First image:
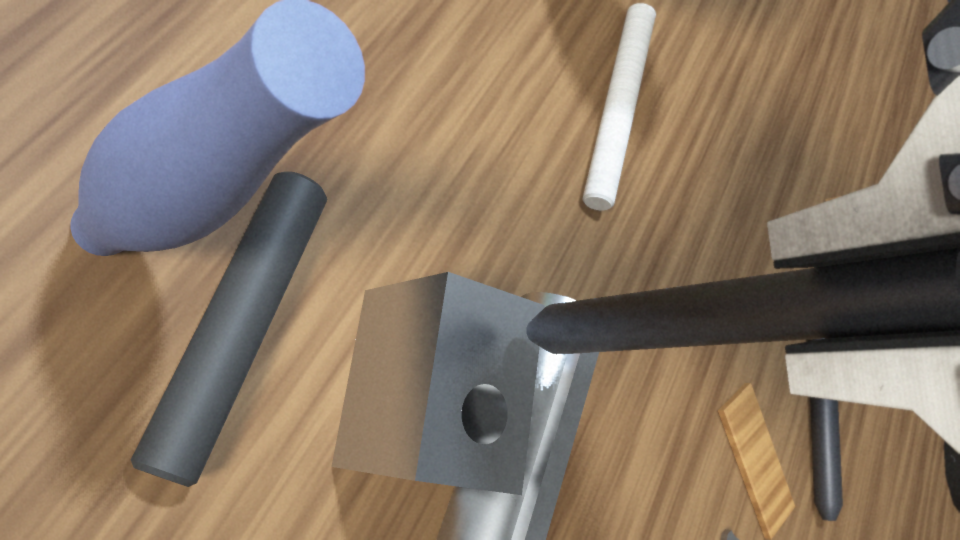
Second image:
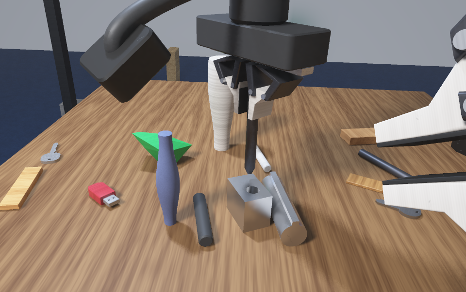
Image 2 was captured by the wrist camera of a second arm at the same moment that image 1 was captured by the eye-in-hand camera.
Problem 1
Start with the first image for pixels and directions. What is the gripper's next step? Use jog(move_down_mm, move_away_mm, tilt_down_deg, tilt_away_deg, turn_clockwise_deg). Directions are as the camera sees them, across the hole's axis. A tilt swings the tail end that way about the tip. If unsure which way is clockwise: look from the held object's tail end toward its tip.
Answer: jog(17.1, -8.7, 0, 0, 0)
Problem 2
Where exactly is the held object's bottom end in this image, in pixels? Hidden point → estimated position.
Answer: (535, 331)
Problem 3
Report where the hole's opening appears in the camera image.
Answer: (485, 414)
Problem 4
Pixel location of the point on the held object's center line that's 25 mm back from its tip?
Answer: (625, 322)
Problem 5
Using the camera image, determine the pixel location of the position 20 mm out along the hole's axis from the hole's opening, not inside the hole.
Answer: (550, 416)
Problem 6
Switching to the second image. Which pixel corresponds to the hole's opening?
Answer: (252, 189)
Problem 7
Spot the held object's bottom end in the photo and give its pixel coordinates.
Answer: (249, 172)
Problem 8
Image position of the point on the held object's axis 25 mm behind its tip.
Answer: (250, 150)
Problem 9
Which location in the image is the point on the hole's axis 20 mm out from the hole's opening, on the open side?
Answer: (253, 171)
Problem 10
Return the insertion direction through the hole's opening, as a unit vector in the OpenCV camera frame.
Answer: [-0.03, 0.89, 0.45]
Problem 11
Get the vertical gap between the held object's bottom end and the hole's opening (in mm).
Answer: 7.3
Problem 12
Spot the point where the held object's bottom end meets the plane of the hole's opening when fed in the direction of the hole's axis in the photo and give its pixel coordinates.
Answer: (249, 179)
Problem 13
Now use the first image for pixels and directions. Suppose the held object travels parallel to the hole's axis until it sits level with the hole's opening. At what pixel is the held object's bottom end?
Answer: (512, 333)
